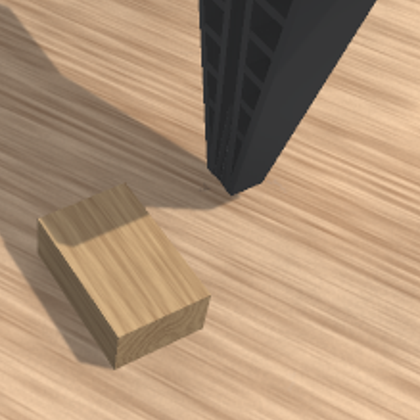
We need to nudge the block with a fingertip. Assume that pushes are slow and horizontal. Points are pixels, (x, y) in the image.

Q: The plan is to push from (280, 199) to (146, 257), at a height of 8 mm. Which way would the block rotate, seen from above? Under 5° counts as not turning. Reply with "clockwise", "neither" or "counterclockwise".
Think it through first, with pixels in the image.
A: In the image, it goes mostly left.
The center of mass is at (120, 273).
The push's line passes through the center of mass.
Pushing left, through the center of mass, slides it with almost no turn.
Answer: neither
